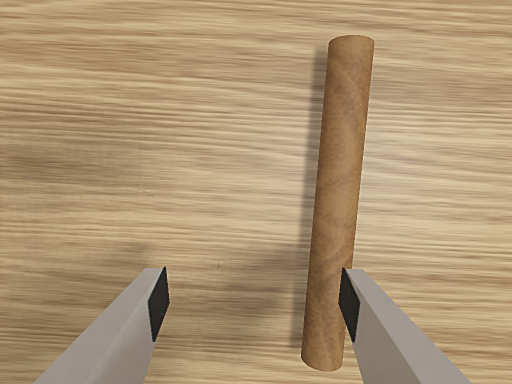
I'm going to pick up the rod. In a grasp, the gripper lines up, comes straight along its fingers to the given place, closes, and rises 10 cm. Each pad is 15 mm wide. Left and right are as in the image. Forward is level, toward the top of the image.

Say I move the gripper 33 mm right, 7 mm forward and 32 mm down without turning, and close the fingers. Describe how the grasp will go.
It's held firmly, and lifts cleanly.

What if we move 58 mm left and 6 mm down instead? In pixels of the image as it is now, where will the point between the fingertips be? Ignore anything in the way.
(97, 279)

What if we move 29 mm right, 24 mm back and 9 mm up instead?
(341, 363)

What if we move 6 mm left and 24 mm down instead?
(240, 264)
